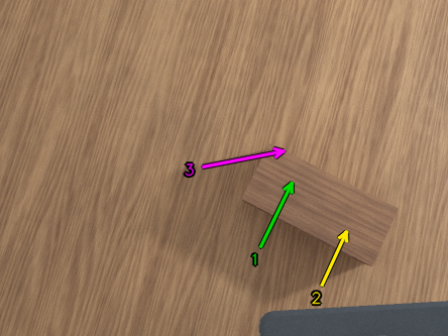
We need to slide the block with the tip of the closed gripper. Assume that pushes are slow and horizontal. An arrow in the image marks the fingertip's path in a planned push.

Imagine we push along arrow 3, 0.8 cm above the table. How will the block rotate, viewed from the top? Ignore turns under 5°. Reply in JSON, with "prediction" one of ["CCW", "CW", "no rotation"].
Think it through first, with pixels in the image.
The push goes from (203, 166) to (283, 151).
In the image, it goes mostly right.
The center of mass is at (317, 204).
The push's line passes above the center of mass.
Pushing right, above the center of mass, turns it clockwise.
Answer: {"prediction": "CW"}
